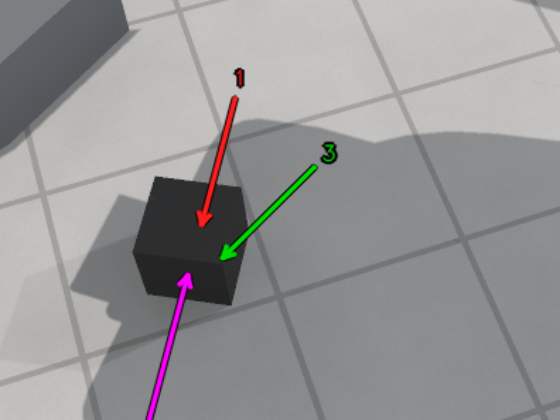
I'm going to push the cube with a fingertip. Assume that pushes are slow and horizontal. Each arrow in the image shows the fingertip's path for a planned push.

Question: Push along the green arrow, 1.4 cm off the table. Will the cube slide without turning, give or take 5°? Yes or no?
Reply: No
